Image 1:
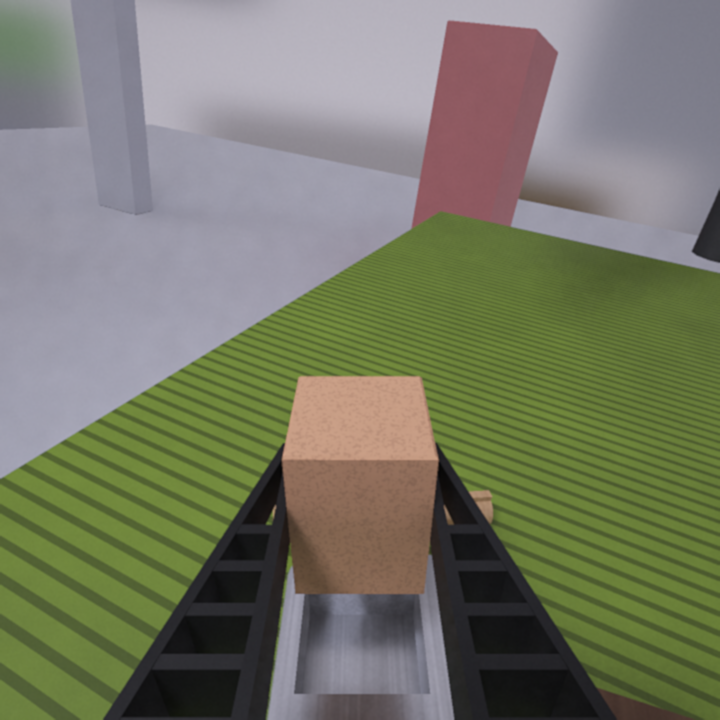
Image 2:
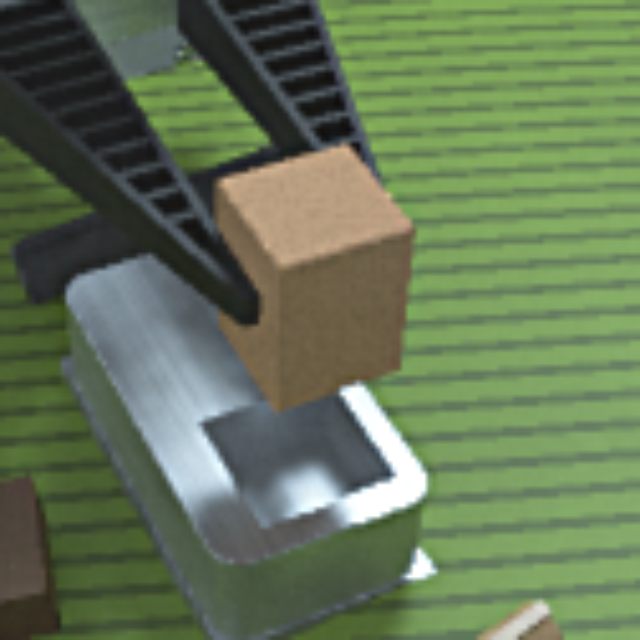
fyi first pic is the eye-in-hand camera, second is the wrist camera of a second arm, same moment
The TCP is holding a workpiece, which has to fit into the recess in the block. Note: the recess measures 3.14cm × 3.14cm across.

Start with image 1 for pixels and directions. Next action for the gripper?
It's lined up and straight, so guide it straight in.
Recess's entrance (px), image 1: (361, 627)
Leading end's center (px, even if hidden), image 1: (359, 543)
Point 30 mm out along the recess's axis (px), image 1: (362, 549)
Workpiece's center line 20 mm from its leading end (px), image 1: (359, 477)
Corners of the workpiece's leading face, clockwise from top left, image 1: (309, 501), (410, 501), (421, 593), (298, 593)
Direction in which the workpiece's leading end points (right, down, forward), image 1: [0.00, 0.87, 0.50]
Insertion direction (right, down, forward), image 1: [0.00, 0.87, 0.50]
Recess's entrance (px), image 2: (297, 449)
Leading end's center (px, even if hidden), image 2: (307, 348)
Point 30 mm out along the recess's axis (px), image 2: (302, 347)
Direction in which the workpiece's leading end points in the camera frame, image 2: [-0.09, 0.62, 0.78]
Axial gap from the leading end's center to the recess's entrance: 30.6 mm
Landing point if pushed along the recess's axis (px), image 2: (302, 452)
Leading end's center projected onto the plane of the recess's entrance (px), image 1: (359, 623)
